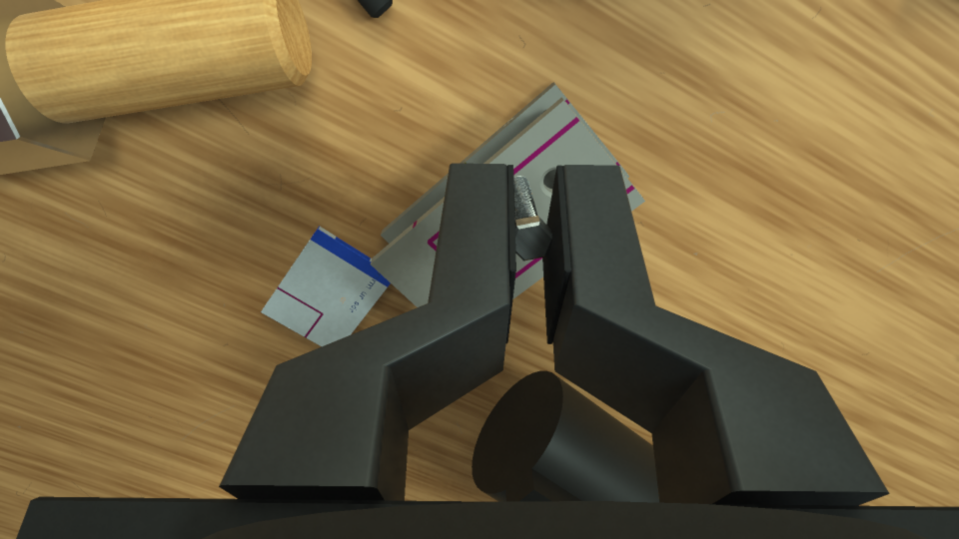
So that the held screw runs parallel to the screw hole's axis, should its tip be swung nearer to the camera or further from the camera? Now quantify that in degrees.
0°

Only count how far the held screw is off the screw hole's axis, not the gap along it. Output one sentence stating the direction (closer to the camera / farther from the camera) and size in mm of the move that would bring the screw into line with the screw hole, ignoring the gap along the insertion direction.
Move it 7.2 mm farther from the camera.

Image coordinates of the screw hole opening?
[556, 182]

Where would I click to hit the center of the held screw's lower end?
[519, 184]

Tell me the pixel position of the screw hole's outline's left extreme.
[543, 185]

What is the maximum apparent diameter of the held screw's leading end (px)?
20 px

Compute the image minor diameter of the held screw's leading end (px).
19 px

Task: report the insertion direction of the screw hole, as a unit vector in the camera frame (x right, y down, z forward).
[0.00, -0.47, 0.88]

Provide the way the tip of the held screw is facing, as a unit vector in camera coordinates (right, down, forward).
[-0.02, -0.47, 0.88]

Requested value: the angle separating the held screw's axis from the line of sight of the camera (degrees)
21°

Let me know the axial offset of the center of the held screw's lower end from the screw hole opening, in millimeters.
15.3 mm

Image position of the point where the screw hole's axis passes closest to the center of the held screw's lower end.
[564, 208]

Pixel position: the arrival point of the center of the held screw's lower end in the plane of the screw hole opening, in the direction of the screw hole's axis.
[515, 160]
